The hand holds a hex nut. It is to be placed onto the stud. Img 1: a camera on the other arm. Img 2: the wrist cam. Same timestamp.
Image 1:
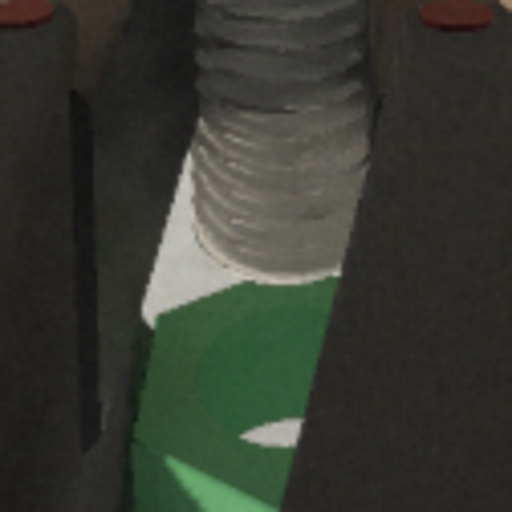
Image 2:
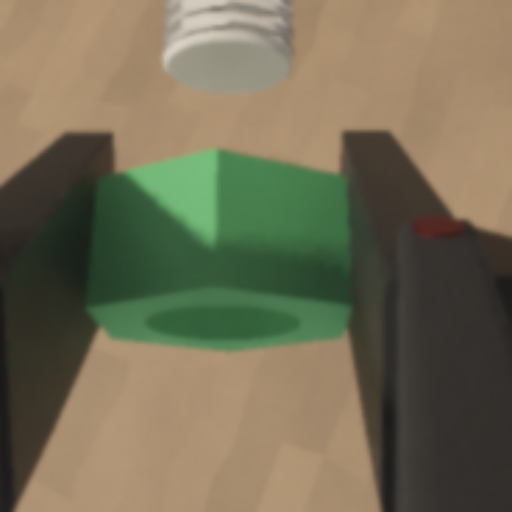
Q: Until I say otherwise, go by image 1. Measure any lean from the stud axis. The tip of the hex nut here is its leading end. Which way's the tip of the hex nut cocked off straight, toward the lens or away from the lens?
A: Away

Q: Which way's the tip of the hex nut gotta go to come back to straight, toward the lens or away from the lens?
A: Toward
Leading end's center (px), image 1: (289, 371)
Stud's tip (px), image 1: (287, 221)
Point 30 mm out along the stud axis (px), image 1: (290, 437)
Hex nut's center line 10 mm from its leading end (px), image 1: (291, 442)
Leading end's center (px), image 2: (225, 199)
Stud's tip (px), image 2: (228, 68)
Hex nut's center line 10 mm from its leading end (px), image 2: (224, 271)
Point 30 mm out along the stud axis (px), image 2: (223, 269)
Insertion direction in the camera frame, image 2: [0.01, -0.89, 0.45]
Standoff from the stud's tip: 20.3 mm
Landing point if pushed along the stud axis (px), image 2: (228, 68)
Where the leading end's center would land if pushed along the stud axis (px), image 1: (287, 222)
